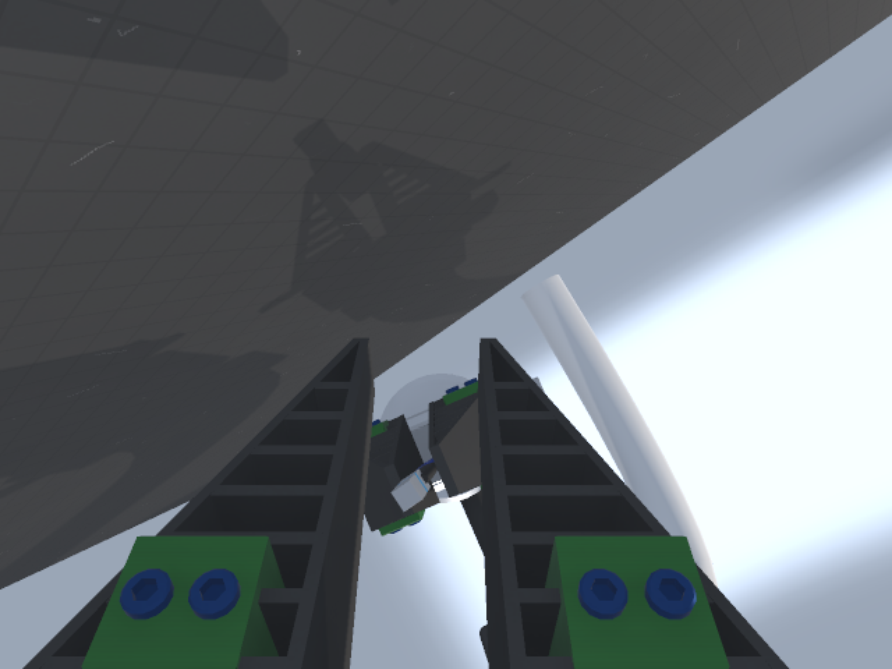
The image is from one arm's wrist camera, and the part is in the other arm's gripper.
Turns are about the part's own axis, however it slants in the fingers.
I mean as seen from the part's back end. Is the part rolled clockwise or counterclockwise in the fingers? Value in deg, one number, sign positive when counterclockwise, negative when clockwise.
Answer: -12
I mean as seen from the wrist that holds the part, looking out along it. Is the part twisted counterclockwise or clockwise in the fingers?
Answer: Clockwise
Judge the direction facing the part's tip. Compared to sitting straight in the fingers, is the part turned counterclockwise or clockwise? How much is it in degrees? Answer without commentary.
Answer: 12 degrees counterclockwise
